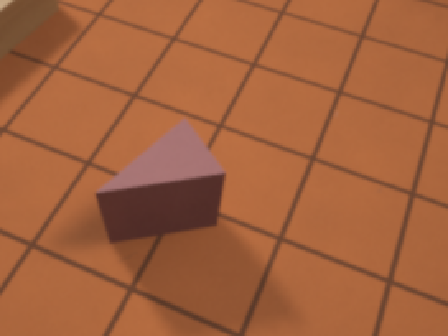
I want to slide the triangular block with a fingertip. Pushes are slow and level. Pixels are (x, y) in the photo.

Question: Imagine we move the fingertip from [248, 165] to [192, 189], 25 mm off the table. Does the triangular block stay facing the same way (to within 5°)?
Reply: No
